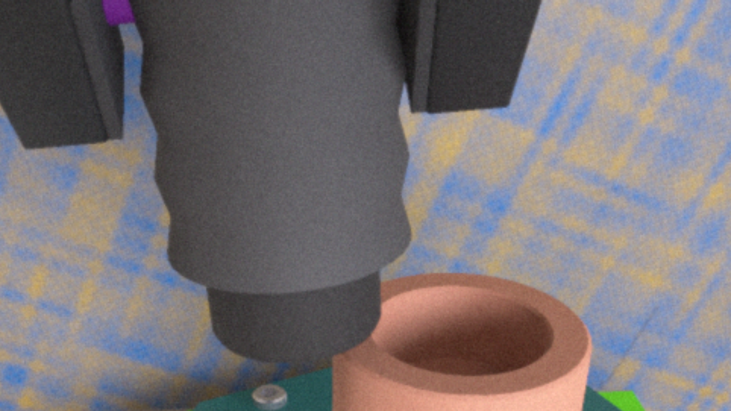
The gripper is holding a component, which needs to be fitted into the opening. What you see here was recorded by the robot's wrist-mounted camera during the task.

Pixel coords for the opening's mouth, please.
(460, 327)
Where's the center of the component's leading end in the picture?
(297, 322)
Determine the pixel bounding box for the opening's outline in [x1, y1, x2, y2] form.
[372, 287, 550, 374]
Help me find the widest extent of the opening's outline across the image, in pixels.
178 px
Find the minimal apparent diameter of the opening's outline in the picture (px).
85 px
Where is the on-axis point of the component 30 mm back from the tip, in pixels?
(268, 26)
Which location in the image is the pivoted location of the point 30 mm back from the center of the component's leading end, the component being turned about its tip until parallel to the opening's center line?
(292, 27)
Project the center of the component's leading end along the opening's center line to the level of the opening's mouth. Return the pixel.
(297, 330)
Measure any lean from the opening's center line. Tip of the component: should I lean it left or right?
Left.
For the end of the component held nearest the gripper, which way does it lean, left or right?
left
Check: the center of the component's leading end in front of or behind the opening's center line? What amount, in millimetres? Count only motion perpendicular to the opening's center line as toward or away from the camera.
In front, 1.8 mm
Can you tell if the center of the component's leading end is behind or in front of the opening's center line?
In front
